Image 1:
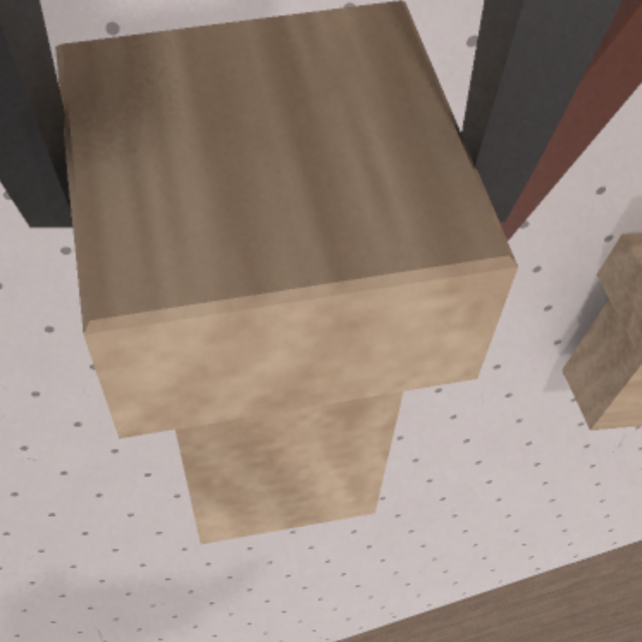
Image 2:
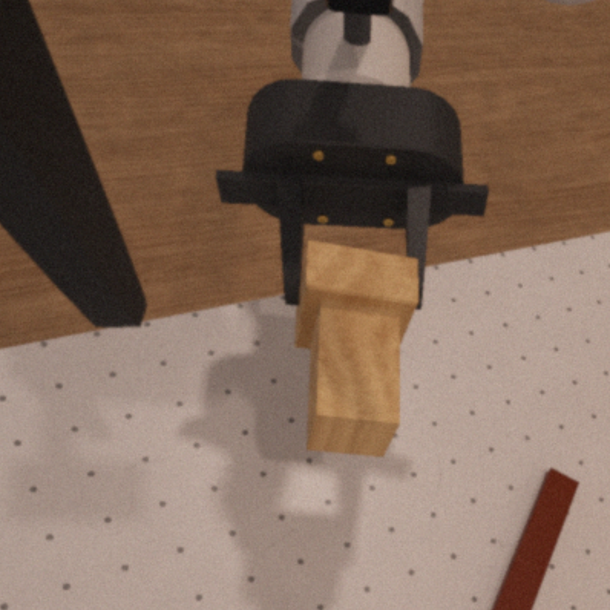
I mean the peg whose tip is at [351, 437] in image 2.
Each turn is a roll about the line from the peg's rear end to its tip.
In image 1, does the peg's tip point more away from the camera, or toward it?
Away
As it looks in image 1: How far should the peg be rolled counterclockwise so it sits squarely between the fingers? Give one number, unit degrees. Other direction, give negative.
-11
